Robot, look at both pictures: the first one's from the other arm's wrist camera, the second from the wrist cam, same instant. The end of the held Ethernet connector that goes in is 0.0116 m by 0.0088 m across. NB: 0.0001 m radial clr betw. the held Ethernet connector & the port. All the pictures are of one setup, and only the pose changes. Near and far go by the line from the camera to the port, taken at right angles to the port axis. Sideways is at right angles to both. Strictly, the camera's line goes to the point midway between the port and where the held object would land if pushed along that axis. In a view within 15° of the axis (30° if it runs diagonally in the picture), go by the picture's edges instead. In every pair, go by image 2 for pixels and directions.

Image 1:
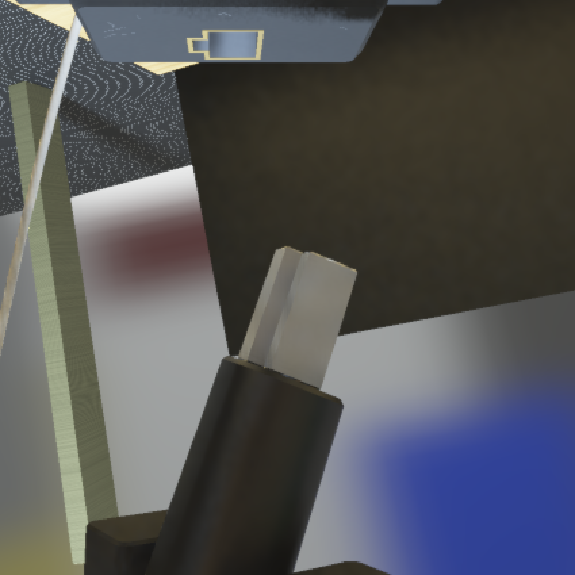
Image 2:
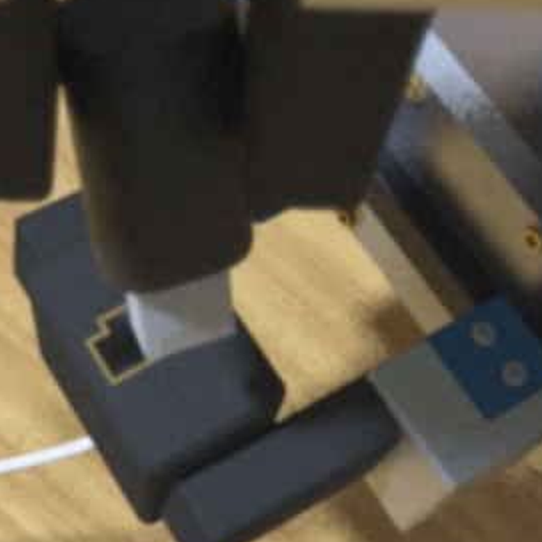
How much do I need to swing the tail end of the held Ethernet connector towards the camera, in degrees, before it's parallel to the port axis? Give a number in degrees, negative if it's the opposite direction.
20

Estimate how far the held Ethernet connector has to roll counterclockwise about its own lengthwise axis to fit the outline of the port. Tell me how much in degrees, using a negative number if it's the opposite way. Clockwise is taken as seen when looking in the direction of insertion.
12
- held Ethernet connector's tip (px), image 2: [183, 329]
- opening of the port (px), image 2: [135, 342]

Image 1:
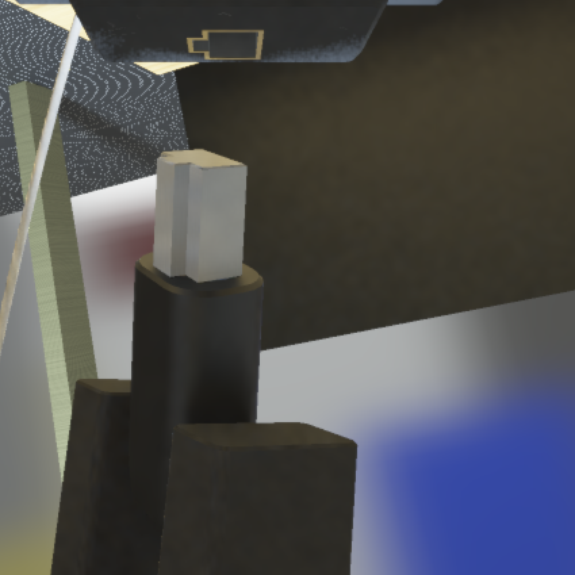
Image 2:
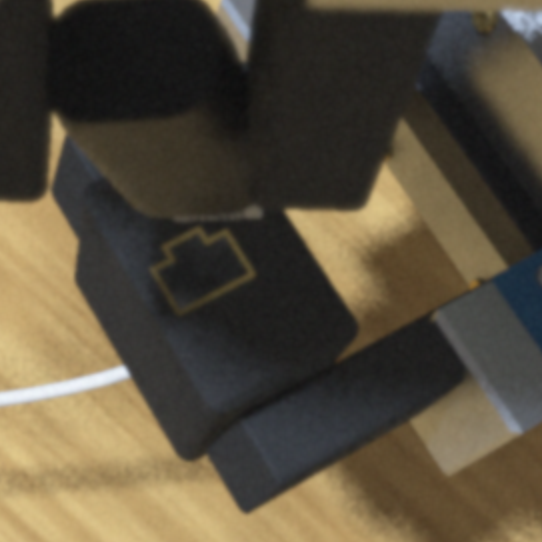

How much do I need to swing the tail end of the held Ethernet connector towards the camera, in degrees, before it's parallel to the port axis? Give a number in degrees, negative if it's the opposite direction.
-15

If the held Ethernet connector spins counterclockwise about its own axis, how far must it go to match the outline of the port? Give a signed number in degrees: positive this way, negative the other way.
32
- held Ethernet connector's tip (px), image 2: [218, 195]
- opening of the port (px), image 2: [202, 272]

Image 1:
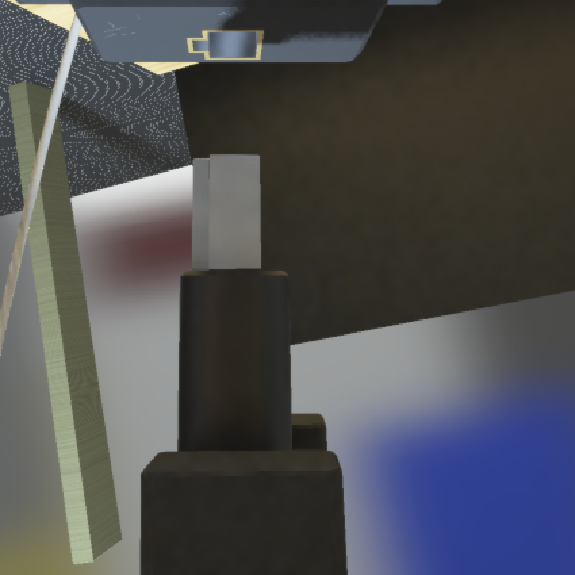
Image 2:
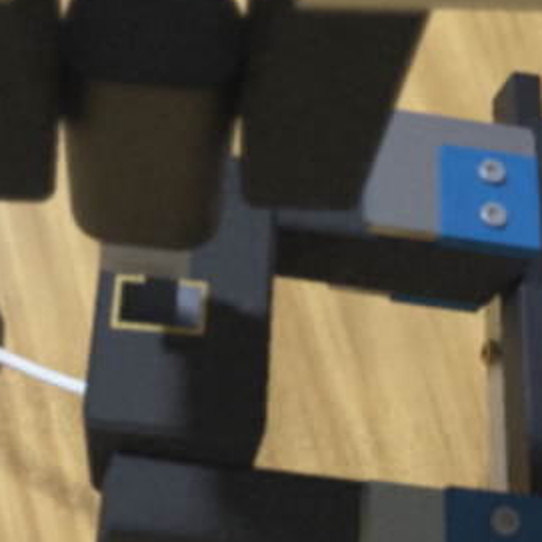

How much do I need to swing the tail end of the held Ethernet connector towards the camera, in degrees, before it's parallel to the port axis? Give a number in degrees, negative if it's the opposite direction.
0

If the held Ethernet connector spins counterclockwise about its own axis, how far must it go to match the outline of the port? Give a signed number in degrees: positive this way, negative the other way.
2
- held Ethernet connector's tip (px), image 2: [146, 254]
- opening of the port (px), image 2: [159, 304]

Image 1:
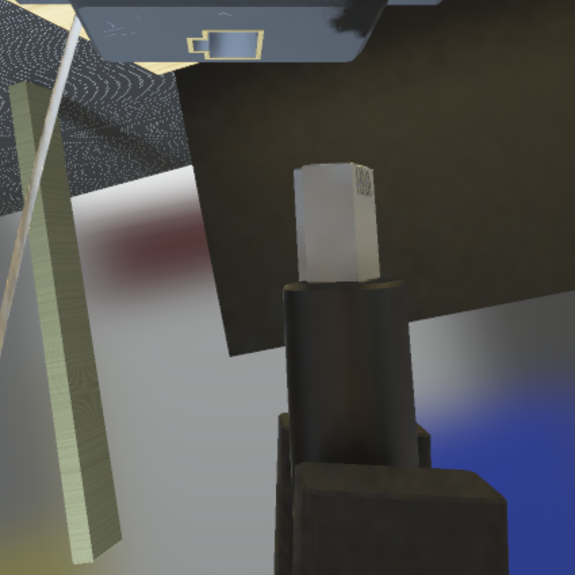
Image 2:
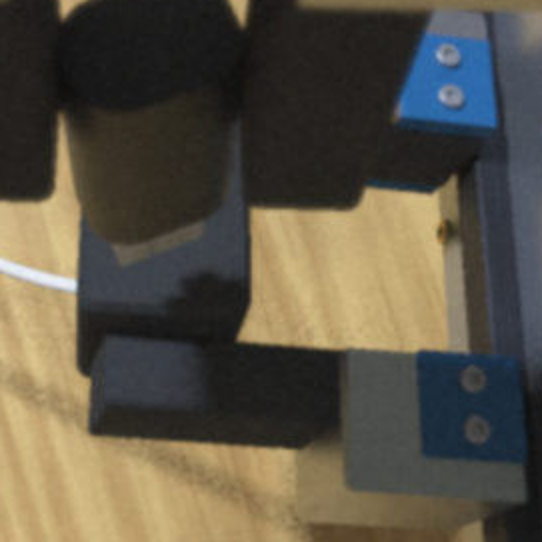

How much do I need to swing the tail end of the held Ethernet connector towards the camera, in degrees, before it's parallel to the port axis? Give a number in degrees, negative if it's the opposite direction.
-2

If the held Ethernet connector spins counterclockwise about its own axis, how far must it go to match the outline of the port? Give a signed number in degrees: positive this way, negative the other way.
-23
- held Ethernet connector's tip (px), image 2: [152, 230]
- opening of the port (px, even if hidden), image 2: [143, 191]

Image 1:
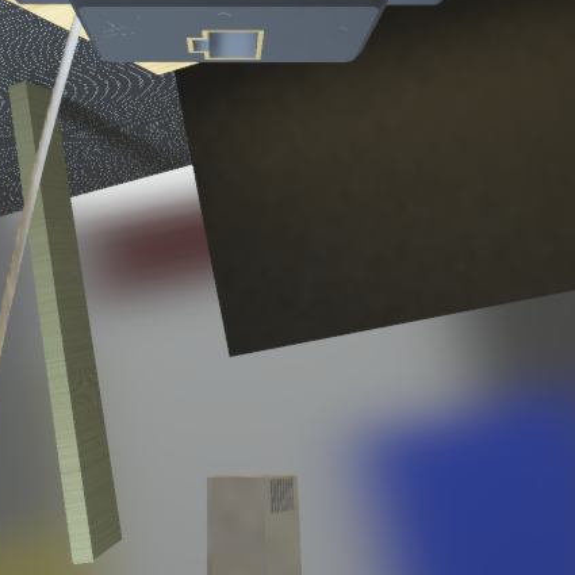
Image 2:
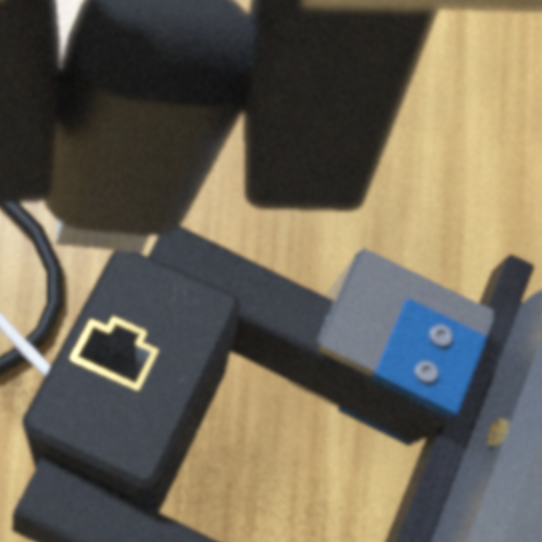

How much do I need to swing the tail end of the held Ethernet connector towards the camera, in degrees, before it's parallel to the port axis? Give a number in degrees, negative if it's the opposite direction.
-6

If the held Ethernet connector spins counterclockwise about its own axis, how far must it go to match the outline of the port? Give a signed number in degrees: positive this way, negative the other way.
-24
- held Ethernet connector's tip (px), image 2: [99, 226]
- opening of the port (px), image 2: [114, 354]
